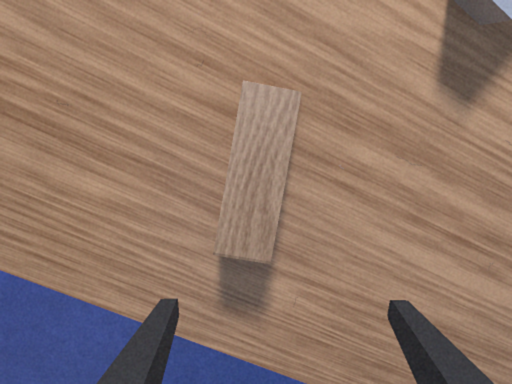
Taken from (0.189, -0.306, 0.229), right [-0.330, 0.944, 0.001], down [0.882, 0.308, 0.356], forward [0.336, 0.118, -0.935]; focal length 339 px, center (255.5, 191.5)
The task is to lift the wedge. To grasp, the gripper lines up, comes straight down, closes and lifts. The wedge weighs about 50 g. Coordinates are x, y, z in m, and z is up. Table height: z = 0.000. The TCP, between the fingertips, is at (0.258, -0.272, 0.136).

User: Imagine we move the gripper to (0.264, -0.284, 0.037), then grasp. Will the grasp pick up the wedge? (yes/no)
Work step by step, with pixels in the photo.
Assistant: Open fingertips: (192, 201) and (308, 201)
Their height above the table: 0.037 m
Way in: clear.
Between the pads: nothing. They close 0.011 m short of it.
Answer: no

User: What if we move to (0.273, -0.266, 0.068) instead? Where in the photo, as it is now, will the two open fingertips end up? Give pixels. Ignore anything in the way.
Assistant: (209, 246) and (341, 246)

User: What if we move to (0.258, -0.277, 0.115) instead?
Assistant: (177, 266) and (356, 267)

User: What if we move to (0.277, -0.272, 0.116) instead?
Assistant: (176, 310) and (349, 311)
